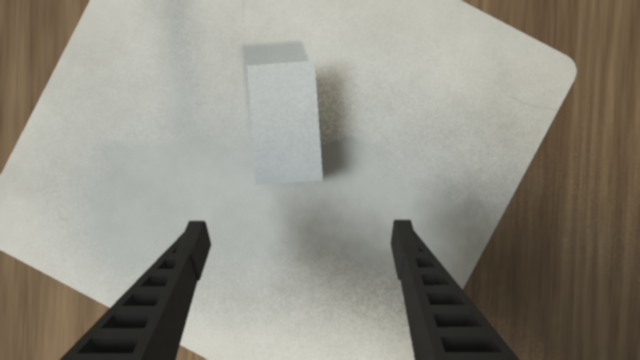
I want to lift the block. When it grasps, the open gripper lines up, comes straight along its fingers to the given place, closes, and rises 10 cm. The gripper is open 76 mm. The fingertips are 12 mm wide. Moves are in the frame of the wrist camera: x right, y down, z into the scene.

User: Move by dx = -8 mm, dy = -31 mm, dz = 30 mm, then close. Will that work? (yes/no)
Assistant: no

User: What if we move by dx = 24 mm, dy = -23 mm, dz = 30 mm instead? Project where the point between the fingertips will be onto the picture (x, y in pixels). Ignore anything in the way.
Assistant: [351, 177]

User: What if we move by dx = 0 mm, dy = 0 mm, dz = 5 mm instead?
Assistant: [300, 230]

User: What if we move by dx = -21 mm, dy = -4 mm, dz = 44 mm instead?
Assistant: [265, 213]

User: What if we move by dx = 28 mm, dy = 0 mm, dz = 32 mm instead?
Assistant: [359, 223]
